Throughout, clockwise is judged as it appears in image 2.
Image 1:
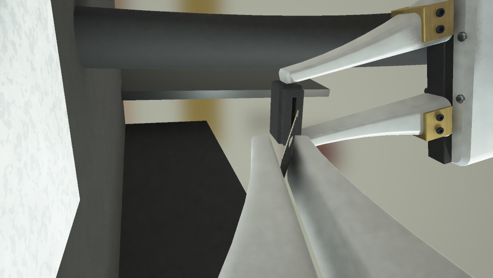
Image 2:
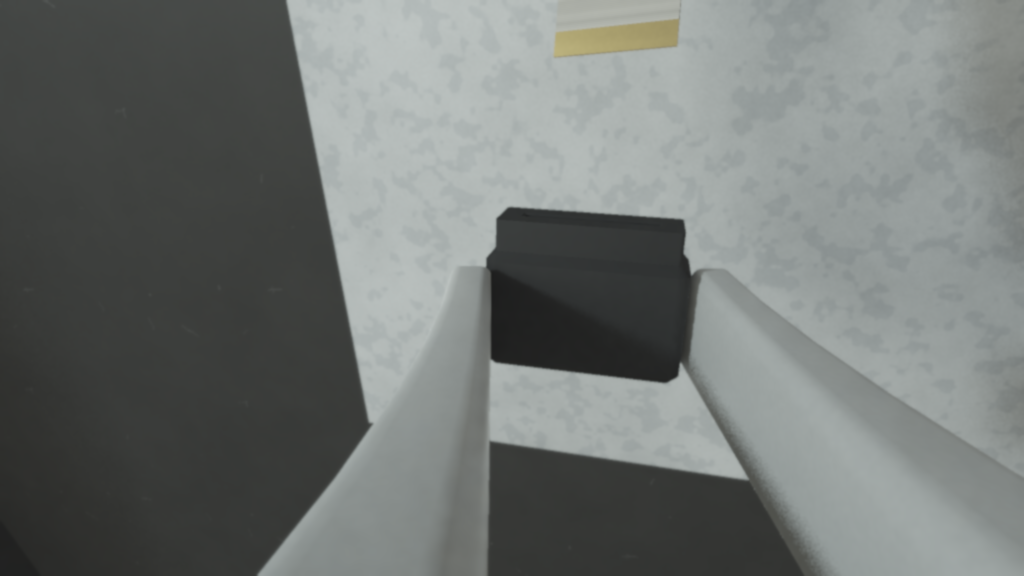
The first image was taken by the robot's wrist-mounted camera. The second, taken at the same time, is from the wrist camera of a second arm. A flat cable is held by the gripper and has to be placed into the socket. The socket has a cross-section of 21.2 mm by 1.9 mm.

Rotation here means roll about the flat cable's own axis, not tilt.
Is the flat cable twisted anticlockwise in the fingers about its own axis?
Yes
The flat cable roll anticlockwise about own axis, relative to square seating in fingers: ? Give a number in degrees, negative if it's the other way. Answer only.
14
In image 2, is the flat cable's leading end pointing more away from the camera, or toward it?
Toward
